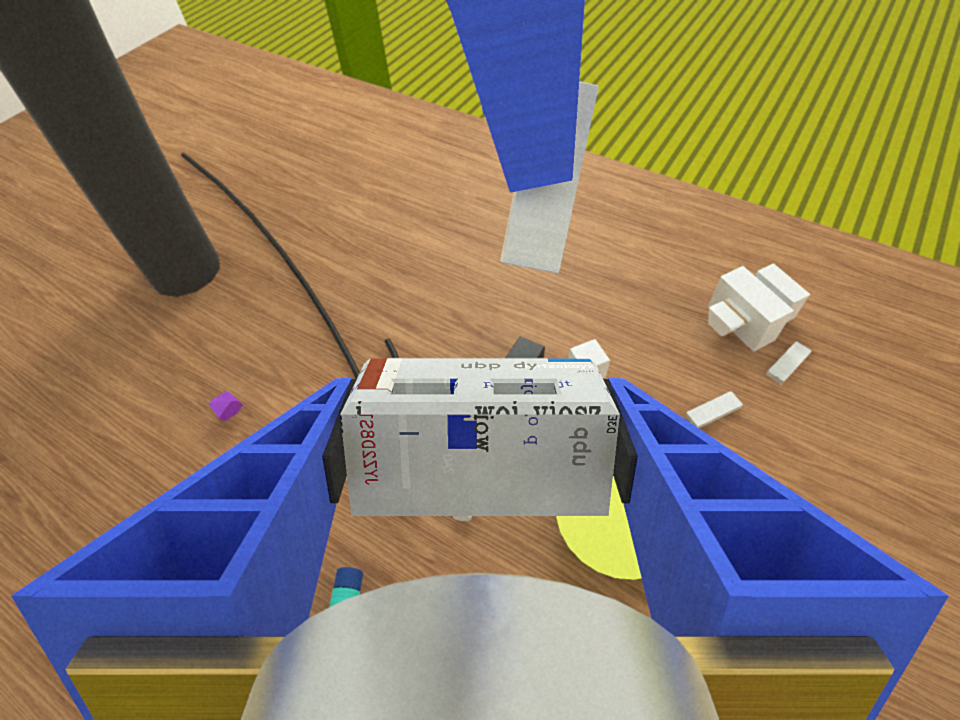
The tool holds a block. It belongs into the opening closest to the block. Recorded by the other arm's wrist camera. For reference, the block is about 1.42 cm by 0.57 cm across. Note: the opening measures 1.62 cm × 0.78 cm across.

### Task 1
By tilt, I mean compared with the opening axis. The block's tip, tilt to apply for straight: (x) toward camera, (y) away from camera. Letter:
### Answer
y

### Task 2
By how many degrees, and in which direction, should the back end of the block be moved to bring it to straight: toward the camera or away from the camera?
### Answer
12°, toward the camera

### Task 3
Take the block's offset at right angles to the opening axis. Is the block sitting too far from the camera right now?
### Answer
Yes

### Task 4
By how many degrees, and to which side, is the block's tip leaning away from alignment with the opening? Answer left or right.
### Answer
10 degrees, left

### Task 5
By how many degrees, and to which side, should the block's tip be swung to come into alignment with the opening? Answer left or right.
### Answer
10 degrees, right

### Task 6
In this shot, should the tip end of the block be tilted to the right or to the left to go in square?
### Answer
It should be tilted to the right.
